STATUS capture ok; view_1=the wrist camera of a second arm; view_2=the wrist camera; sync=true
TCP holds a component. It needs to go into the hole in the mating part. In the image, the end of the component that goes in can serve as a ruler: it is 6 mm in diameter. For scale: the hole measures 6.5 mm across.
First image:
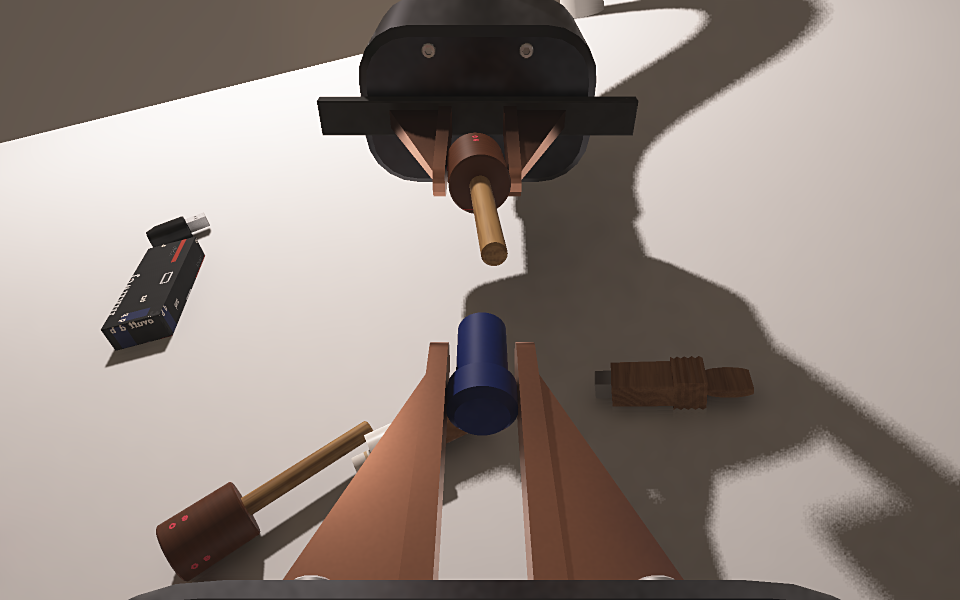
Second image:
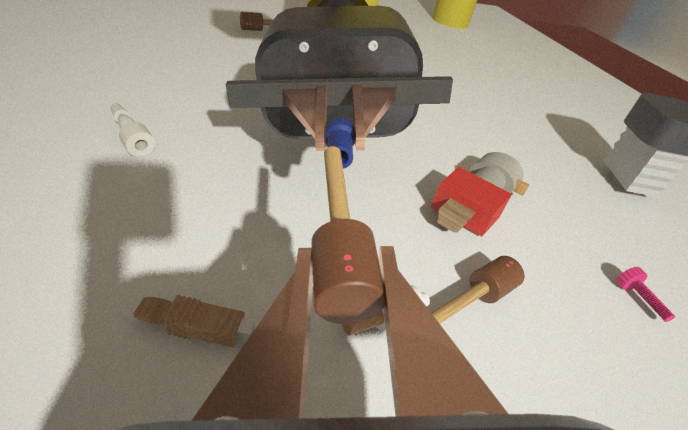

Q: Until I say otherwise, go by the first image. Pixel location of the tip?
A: (494, 255)
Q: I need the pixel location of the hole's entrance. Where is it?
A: (481, 331)
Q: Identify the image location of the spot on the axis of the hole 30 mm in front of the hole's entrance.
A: (481, 253)
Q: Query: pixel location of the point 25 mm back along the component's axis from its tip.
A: (485, 210)
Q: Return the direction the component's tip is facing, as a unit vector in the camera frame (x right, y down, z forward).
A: [0.08, 0.53, -0.85]
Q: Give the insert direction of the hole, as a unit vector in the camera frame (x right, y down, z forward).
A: [0.00, 0.62, -0.79]
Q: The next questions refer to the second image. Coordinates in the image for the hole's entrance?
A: (340, 157)
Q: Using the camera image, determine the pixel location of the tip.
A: (332, 152)
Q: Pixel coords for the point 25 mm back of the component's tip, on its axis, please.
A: (337, 198)
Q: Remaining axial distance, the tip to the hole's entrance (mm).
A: 13.7 mm
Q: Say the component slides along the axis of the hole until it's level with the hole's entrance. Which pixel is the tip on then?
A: (332, 134)
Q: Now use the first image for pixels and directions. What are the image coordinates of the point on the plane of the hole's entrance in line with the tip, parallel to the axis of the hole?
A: (495, 292)
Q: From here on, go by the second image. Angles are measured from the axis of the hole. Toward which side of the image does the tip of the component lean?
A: Left
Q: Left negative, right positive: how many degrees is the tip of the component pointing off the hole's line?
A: -5°
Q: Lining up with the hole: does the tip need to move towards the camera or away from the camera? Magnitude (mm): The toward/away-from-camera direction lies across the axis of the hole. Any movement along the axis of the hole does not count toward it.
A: 10.2 mm away
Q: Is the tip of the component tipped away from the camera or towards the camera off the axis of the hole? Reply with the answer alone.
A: towards
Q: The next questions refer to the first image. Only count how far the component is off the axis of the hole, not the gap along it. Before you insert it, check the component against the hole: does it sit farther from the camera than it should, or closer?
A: Closer
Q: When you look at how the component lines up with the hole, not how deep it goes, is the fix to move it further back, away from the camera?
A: Yes
